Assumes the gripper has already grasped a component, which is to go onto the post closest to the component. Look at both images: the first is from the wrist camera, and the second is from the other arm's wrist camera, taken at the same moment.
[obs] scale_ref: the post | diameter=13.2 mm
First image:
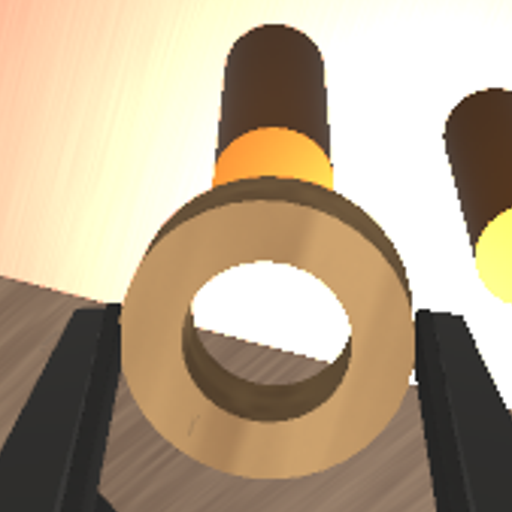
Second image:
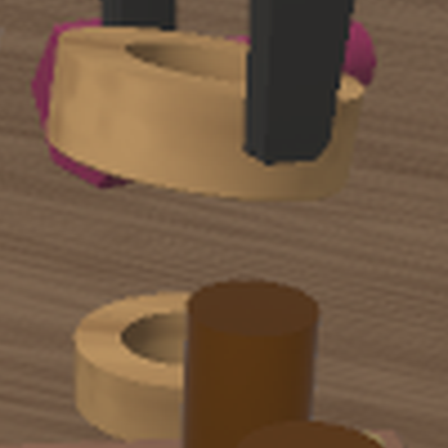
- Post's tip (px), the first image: (273, 183)
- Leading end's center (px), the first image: (272, 310)
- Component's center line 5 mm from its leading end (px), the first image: (269, 328)
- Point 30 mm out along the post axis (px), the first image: (271, 321)
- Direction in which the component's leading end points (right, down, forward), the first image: [0.06, -0.27, 0.96]
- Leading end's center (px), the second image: (198, 159)
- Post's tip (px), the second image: (253, 307)
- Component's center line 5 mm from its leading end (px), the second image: (206, 106)
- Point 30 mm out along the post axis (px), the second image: (269, 7)
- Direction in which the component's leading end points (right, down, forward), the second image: [-0.18, 0.93, 0.33]
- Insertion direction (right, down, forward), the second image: [-0.07, 0.89, 0.46]
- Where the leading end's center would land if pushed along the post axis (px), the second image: (192, 317)
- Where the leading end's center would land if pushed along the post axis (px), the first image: (273, 238)

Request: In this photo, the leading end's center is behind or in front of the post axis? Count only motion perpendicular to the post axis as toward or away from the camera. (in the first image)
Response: Behind

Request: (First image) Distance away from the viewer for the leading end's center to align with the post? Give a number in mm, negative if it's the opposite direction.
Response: -7

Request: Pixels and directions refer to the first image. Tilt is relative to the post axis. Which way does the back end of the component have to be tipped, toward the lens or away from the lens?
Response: Away from the lens
